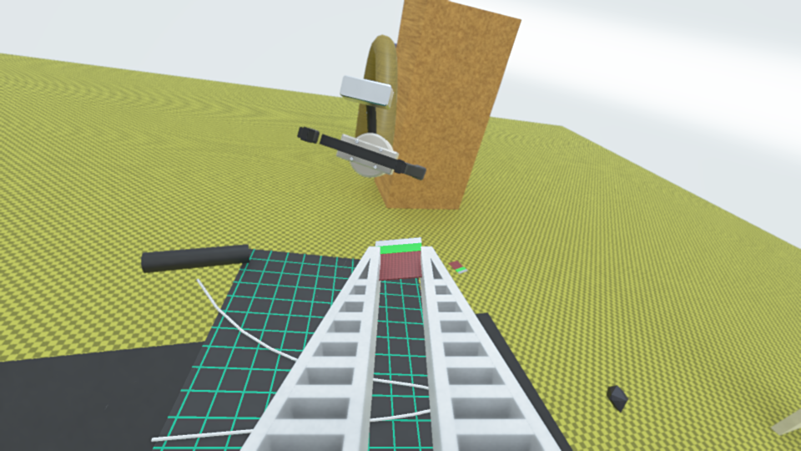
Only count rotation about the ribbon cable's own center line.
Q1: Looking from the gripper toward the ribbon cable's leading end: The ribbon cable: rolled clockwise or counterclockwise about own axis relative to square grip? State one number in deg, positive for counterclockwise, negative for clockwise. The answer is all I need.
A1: 6
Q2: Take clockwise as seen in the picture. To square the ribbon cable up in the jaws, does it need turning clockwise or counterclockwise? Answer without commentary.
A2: Clockwise
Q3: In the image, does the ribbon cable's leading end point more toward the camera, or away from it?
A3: Away
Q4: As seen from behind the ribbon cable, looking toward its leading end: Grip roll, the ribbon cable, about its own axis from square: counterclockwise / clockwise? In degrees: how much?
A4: Counterclockwise, 6 degrees
